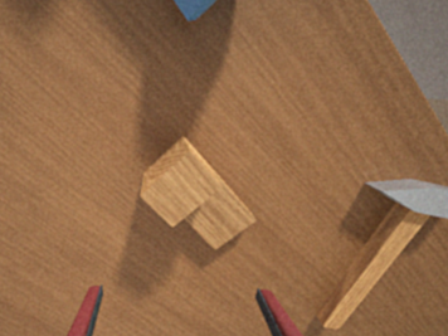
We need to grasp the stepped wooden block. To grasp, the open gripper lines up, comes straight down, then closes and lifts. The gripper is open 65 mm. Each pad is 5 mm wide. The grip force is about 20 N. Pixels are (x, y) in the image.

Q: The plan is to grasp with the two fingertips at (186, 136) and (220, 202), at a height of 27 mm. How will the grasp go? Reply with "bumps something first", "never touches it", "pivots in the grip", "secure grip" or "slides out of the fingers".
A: secure grip
